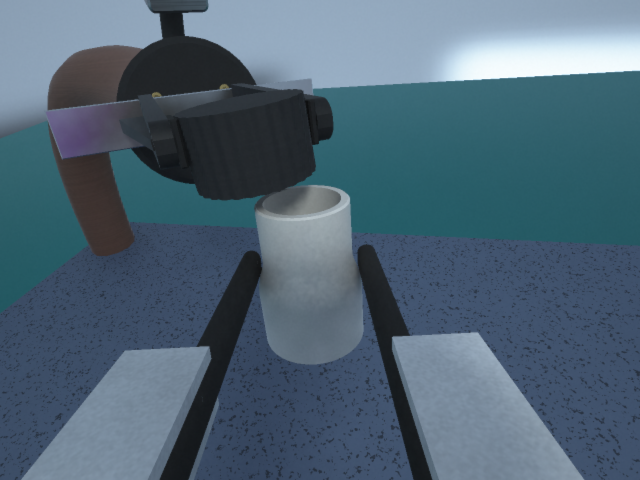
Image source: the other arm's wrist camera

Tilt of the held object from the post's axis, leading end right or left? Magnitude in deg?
5° right
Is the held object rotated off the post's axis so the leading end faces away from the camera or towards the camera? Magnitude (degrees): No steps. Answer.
0°
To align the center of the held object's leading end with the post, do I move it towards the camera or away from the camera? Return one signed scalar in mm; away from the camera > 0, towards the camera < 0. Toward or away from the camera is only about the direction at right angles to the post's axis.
-2.3
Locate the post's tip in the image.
(301, 199)
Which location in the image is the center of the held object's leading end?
(257, 177)
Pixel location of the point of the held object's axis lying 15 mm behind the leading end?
(244, 125)
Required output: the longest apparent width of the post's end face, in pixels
92
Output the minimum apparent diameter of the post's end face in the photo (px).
32
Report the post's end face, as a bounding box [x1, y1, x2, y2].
[256, 185, 347, 218]
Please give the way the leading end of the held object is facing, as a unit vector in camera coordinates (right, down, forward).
[0.16, 0.88, 0.45]
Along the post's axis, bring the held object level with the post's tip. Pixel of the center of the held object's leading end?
(261, 202)
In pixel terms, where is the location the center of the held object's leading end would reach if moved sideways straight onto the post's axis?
(299, 174)
